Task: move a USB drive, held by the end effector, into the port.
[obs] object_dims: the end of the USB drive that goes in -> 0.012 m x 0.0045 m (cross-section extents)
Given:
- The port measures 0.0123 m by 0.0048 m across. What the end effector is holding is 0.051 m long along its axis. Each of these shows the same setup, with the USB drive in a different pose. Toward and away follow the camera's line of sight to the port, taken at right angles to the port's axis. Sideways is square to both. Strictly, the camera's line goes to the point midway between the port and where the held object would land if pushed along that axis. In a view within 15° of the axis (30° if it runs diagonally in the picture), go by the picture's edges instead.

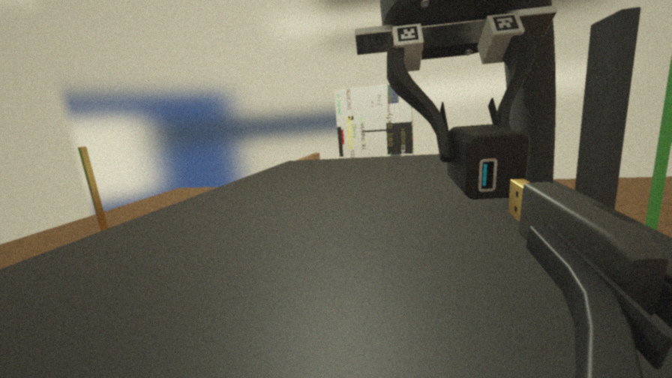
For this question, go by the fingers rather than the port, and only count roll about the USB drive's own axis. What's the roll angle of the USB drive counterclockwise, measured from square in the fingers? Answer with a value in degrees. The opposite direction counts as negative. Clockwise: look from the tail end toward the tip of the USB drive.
0

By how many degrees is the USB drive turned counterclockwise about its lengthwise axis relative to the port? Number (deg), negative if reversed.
0

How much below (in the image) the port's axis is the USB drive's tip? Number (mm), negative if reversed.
0.0

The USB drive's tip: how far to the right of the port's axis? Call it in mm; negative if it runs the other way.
0.0

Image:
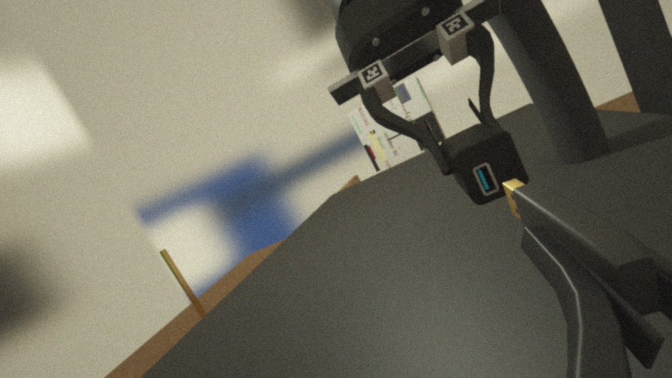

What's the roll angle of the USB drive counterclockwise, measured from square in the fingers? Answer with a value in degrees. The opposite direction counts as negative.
20

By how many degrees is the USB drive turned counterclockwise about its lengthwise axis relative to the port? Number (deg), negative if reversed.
-4

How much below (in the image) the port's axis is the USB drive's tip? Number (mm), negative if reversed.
-2.5

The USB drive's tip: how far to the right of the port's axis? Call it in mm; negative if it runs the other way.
-0.4

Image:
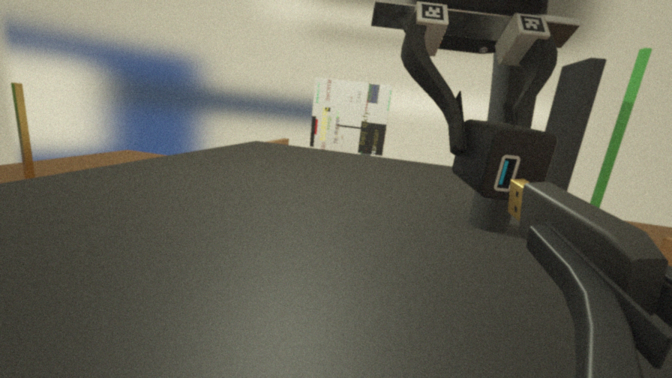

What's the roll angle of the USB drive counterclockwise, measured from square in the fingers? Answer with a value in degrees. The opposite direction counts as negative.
0

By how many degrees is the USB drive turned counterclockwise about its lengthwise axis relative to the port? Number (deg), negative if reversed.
11

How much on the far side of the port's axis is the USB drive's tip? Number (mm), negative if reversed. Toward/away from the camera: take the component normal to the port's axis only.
-2.1

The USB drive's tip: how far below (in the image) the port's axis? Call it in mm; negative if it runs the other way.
5.1

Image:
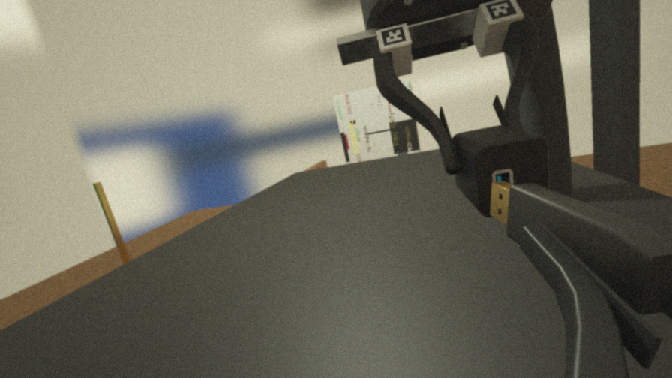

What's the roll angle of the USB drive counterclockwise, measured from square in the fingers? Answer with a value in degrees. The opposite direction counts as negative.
0

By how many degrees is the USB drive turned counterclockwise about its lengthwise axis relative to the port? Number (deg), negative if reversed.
-7

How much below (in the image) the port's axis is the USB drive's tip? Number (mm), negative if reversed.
1.1

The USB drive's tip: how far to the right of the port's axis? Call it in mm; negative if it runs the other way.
-5.0

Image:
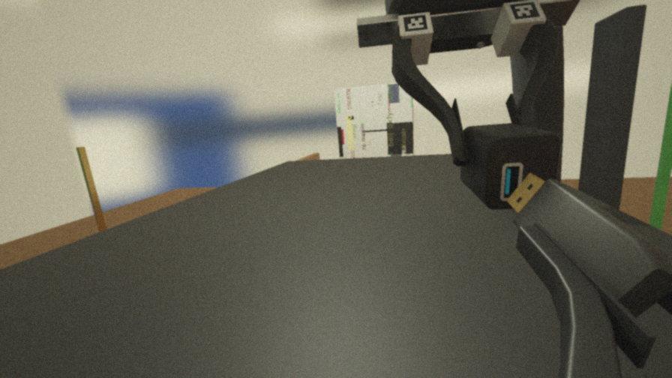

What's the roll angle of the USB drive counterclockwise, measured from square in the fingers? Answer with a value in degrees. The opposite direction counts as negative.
-31

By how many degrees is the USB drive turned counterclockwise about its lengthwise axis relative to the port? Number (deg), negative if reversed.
-32

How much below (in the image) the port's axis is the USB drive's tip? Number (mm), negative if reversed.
0.0

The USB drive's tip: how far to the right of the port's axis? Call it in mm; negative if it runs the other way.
0.0

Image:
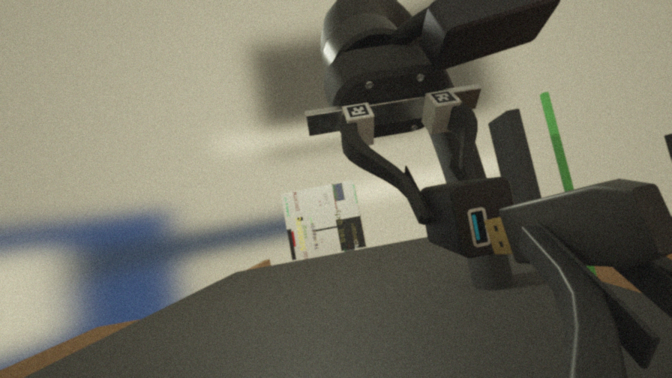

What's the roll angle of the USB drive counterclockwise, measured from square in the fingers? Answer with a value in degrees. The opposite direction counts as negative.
11

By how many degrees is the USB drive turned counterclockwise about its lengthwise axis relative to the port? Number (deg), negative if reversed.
1

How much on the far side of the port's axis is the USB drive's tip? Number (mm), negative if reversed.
0.9

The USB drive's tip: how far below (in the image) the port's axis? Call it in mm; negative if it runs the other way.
2.0

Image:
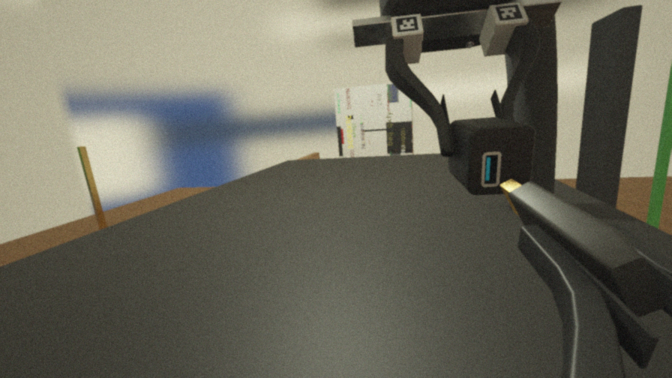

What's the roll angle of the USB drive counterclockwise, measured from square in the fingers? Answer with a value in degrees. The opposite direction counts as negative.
28

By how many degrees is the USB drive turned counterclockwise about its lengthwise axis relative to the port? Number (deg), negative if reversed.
28

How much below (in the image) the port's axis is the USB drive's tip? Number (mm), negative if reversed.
4.1

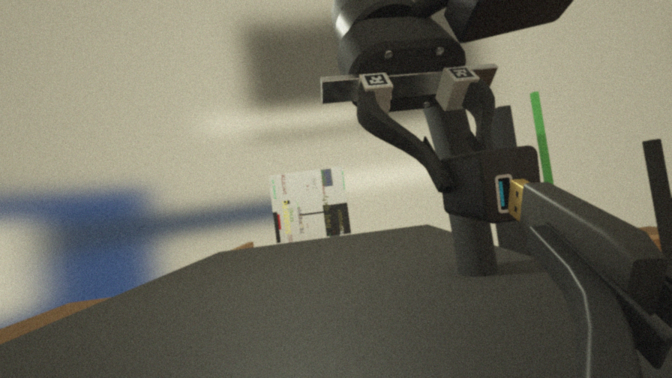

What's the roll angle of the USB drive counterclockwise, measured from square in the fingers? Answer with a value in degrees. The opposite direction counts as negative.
0

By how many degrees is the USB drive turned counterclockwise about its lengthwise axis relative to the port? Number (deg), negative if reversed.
-2

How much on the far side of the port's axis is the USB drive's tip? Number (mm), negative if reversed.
-4.0

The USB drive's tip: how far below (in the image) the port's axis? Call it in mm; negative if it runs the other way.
0.5
